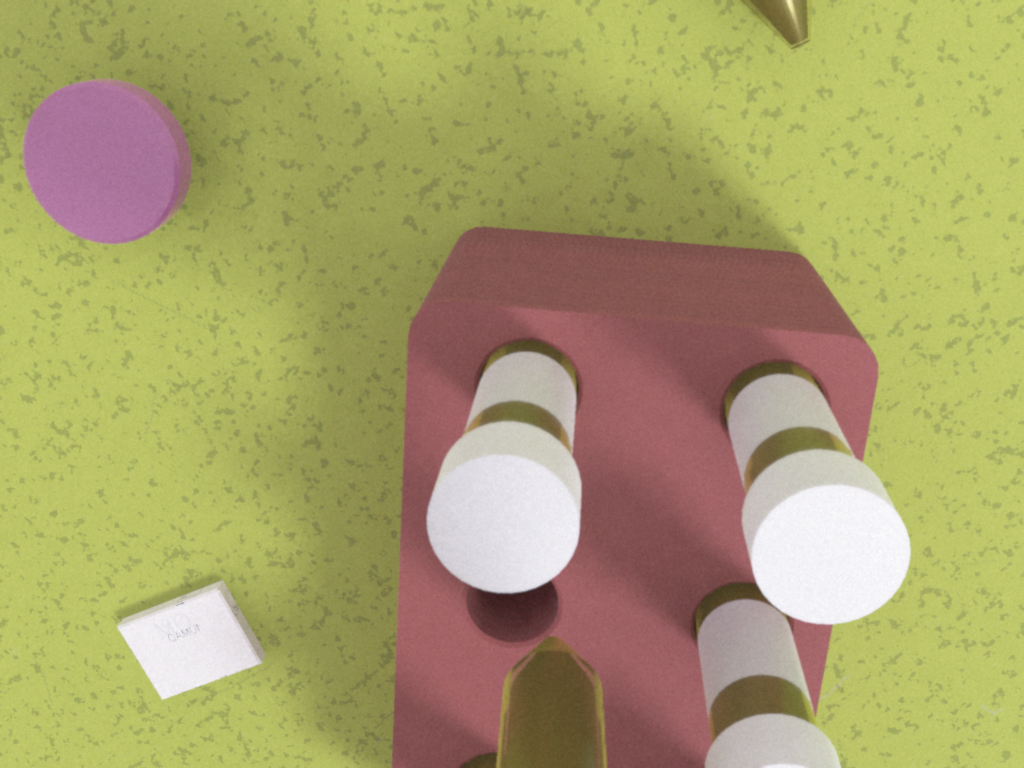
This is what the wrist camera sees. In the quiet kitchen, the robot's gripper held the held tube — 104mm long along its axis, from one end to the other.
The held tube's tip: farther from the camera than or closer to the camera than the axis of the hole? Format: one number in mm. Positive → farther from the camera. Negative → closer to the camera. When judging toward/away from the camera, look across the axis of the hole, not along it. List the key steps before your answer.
Tip at x=553, y=645, hole at x=511, y=604
Gap along the axis ≈ 9.7 mm
Pushed straight in, it lands at x=555, y=620
Its miss has a component of 10.5 px farther from the camera
Scale that way ≈ 4.32 px/mm
Offset = 10.5 / 4.32 = 2.4 mm
Final answer: 2.4
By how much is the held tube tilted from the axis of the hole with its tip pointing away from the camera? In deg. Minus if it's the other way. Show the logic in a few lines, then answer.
If it were straight, the held tube would be seen about 32° from end-on
It's seen about 31° from end-on
Its back end leans 32 - 31 = 1° closer to the camera, so its tip points farther from the camera
Final answer: 1
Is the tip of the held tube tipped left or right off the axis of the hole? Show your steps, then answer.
Tip at x=553, y=645
30 mm back along its center line: x=552, y=739
If it were straight, that would be at x=545, y=740
The difference has a component of 6.0 px right
At about 5.86 px/mm, that's 6.0 / 5.86 = 1.0 mm
Its back end leans asin(1.0 / 30) = 2° that way, so its tip points left
Final answer: Left
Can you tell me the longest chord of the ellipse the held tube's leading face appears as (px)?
23 px
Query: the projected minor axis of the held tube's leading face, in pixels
20 px
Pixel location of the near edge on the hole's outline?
x=516, y=563
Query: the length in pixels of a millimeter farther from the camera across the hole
4.3
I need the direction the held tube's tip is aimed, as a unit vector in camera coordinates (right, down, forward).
[0.04, -0.33, 0.94]
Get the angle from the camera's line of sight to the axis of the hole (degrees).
30°
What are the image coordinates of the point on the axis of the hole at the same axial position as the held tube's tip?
x=508, y=629
